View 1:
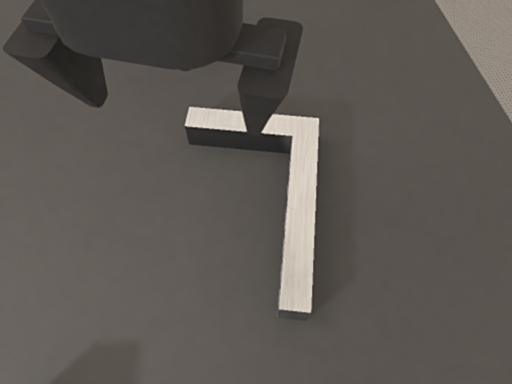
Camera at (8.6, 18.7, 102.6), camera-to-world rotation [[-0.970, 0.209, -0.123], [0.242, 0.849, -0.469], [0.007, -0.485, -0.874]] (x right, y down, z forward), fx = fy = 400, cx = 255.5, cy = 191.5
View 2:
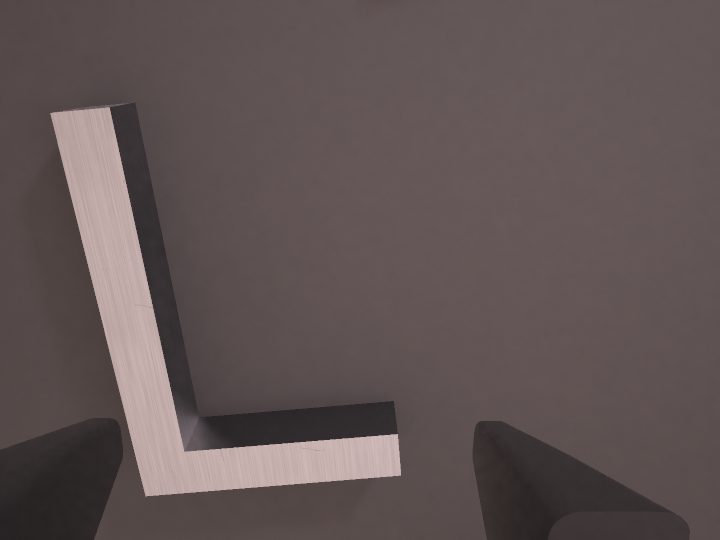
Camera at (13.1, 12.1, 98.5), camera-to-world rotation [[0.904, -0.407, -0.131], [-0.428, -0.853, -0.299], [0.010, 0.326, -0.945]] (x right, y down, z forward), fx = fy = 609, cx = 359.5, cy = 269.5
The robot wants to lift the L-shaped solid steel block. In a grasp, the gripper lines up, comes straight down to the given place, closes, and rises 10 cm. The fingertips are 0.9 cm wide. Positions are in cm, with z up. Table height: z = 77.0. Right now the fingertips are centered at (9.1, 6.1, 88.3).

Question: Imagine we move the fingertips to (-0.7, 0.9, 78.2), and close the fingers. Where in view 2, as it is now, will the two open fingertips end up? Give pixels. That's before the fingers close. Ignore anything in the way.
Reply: (74, 483) and (247, 484)

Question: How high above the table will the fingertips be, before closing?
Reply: 1.2 cm

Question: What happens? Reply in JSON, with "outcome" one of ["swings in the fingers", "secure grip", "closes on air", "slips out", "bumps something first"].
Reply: {"outcome": "bumps something first"}

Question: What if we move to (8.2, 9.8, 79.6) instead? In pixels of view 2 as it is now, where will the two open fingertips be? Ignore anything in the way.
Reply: (134, 197) and (353, 200)
